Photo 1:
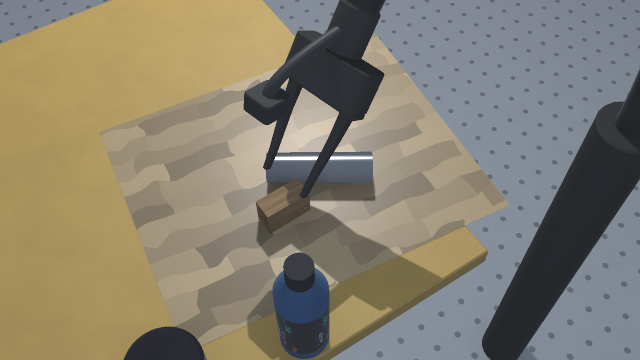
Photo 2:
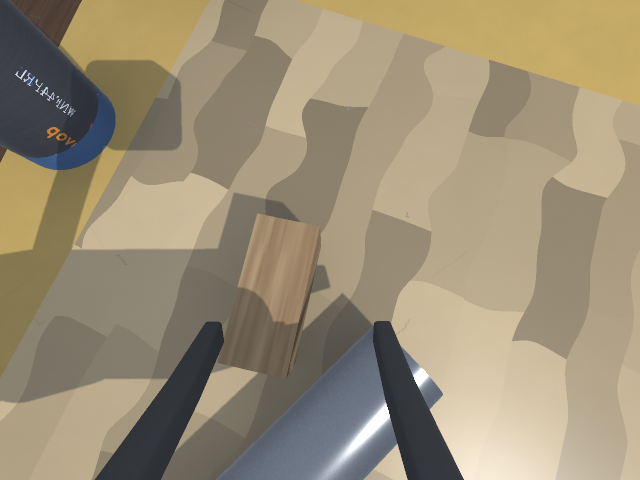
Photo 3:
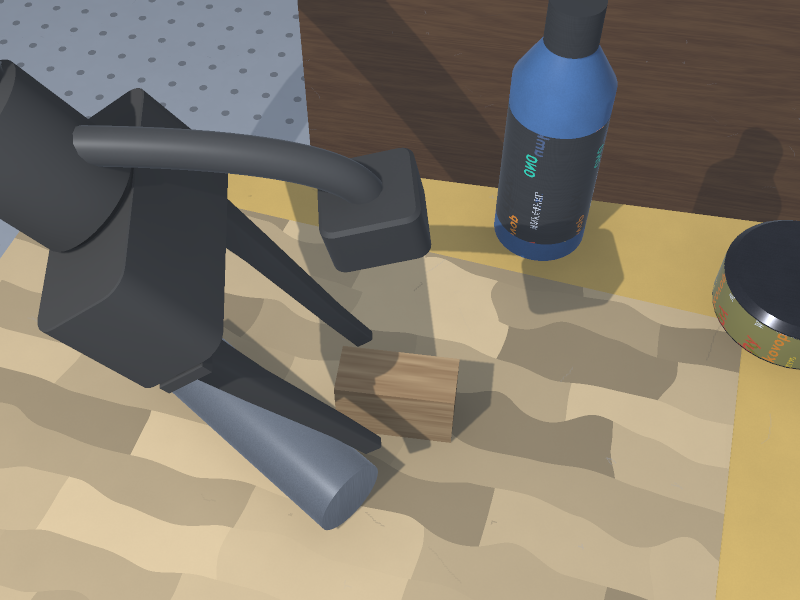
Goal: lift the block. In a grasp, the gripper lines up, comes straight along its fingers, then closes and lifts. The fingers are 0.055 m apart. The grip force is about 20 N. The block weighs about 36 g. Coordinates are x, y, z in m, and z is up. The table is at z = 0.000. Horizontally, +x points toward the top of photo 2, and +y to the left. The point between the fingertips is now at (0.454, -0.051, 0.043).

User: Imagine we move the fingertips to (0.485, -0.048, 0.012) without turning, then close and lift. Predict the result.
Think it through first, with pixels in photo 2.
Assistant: Open fingertips: (241, 261) and (356, 261)
Their height above the table: 0.012 m
Way in: clear.
The fingers overlap it by 0.036 m from their tips.
Width at the pads: 0.028 m
Once gripped, the pads press on it about 5° from head-on.
Weight: about 36 g
Center of mass: (277, 294)
The pads can hold that.
Answer: It's held firmly, and lifts cleanly.

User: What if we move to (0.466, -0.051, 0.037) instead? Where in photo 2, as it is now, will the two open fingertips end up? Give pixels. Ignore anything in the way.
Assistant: (230, 298) and (369, 298)

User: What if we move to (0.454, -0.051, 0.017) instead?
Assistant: (240, 329) and (364, 328)

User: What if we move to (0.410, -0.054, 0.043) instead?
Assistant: (224, 468) and (388, 469)

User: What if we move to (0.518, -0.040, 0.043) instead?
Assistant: (206, 170) and (340, 169)

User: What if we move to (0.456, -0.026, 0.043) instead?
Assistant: (158, 326) and (307, 326)

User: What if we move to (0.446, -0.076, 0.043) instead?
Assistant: (290, 355) and (444, 355)

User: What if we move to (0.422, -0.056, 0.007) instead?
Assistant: (255, 400) and (377, 400)
